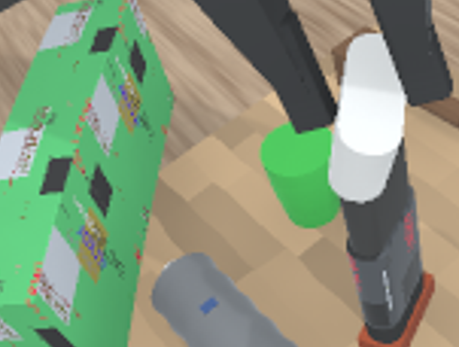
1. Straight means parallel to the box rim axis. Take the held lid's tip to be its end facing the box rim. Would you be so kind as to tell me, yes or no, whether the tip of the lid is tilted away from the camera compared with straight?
Yes

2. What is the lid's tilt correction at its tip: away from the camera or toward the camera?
The tip needs 16.1° toward the camera.

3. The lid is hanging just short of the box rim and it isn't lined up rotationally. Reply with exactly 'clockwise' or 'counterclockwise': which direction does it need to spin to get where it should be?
clockwise

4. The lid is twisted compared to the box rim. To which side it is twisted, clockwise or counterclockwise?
Counterclockwise

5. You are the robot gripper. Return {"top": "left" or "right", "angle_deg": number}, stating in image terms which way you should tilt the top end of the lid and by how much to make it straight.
{"top": "left", "angle_deg": 12.1}

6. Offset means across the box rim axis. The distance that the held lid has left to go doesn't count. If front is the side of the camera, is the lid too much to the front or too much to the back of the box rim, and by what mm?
Too much to the front, 6.9 mm.

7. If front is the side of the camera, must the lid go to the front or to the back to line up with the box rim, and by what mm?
To the back, 6.9 mm.

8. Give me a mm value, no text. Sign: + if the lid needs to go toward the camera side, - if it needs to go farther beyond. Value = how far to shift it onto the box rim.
-6.9

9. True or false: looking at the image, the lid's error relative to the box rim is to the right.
False

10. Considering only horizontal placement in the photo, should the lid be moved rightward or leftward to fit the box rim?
It should be moved rightward.

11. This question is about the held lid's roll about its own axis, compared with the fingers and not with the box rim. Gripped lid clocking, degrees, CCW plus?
-7.4°

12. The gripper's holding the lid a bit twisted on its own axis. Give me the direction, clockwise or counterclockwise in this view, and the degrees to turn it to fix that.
Counterclockwise, 7.4°
